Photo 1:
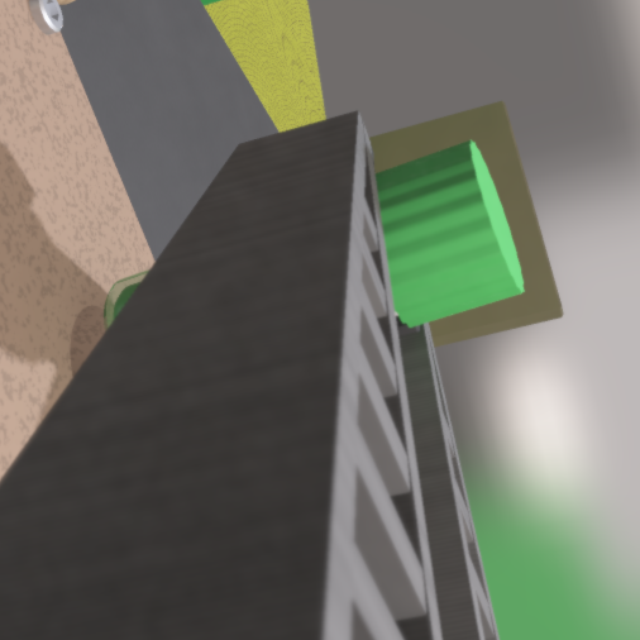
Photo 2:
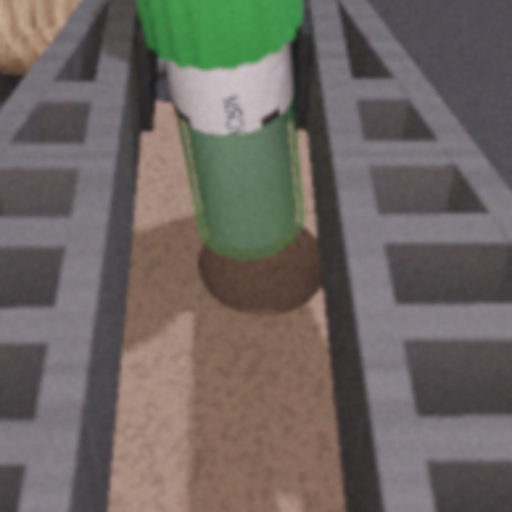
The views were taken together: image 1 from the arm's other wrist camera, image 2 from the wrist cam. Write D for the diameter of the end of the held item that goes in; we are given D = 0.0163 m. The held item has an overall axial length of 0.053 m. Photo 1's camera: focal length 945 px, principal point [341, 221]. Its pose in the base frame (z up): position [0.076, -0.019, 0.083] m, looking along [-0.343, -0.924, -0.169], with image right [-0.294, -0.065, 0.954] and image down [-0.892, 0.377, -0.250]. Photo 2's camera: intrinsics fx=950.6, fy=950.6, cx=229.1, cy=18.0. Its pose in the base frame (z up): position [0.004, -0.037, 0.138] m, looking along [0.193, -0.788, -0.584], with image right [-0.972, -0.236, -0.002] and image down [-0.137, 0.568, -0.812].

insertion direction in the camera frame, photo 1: [-0.95, 0.25, 0.17]
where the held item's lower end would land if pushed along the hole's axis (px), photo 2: [250, 238]
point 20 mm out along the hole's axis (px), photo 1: [241, 340]
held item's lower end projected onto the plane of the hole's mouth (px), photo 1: [107, 342]
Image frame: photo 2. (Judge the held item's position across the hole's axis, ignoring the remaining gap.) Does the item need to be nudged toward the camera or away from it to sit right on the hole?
Toward it
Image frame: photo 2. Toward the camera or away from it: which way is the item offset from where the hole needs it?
Away
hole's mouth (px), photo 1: [105, 373]
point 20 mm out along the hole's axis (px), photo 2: [265, 165]
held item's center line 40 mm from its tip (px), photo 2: [220, 9]
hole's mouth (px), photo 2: [262, 262]
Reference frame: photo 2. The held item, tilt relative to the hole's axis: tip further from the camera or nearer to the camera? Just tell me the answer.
further
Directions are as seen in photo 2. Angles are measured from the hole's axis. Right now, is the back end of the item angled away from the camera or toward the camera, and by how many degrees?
Toward the camera, 2 degrees
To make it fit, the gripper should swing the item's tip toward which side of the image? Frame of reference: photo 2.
Left
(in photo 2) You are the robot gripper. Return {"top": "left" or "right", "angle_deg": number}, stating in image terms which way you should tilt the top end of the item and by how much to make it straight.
{"top": "right", "angle_deg": 6}
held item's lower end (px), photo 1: [133, 336]
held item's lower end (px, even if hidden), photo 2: [251, 220]
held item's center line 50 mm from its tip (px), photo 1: [471, 224]
